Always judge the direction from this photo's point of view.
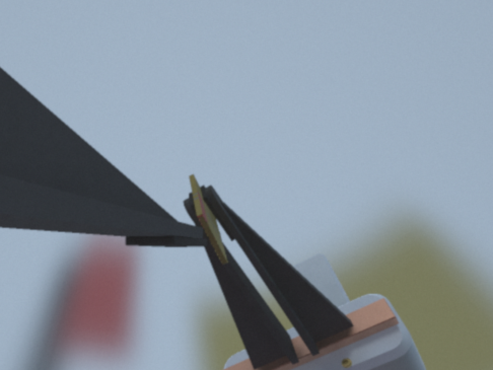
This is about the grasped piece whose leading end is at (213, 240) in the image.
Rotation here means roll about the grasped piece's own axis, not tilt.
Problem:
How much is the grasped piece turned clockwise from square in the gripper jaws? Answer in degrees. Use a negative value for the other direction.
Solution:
7
